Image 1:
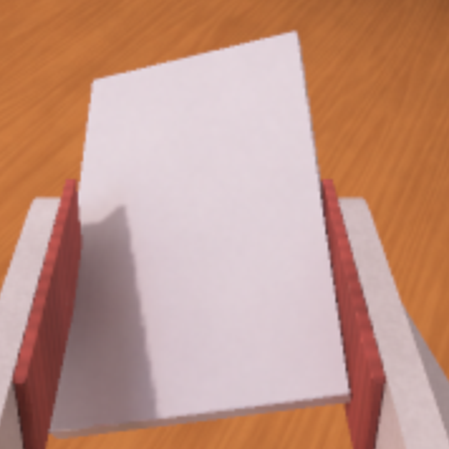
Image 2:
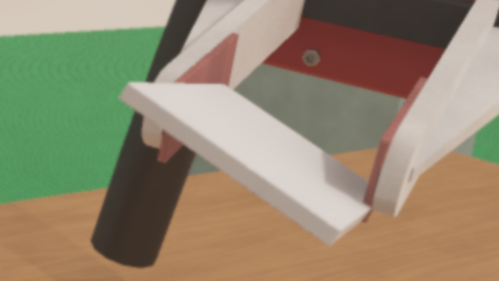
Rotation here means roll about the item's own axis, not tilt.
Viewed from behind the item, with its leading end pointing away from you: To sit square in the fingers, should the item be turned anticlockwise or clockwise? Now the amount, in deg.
19° clockwise

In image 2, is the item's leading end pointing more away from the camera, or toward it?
toward

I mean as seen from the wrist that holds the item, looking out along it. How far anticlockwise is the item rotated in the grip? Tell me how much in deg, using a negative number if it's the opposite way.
+19

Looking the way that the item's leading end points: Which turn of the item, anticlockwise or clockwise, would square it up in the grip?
clockwise
